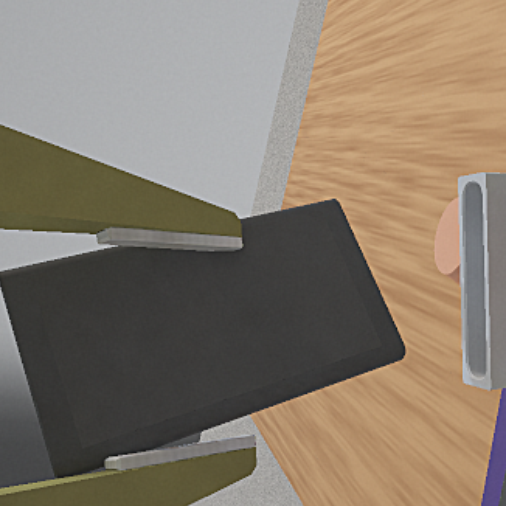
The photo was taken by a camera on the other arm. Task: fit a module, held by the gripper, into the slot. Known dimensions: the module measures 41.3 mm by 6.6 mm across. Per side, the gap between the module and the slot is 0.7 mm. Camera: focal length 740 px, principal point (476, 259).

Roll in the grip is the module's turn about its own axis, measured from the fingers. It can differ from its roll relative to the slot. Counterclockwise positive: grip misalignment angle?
+17.7°
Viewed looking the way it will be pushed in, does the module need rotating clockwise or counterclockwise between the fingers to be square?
clockwise
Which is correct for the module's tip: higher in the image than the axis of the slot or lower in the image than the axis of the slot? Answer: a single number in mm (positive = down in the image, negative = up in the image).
-2.0
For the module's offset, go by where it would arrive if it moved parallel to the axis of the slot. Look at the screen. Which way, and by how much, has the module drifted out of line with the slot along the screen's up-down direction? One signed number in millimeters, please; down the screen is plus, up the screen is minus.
-2.0 mm
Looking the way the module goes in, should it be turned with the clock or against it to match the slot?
With it
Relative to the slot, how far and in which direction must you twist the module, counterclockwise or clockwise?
Twist it 28.3° clockwise.
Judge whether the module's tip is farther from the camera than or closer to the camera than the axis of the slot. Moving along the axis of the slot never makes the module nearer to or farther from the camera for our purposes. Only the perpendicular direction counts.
Farther
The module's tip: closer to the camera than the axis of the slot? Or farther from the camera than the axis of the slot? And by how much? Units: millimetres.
Farther, 17.1 mm
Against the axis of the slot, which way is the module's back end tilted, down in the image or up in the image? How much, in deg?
Down, 12.5°
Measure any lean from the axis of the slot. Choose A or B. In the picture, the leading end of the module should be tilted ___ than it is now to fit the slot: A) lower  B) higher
A
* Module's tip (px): (367, 276)
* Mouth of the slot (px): (474, 280)
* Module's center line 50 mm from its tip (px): (133, 343)
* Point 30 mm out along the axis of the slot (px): (344, 287)
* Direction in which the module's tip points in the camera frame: [0.82, -0.24, 0.52]
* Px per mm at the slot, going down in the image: 4.6
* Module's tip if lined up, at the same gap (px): (400, 284)
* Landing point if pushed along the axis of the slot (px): (436, 273)
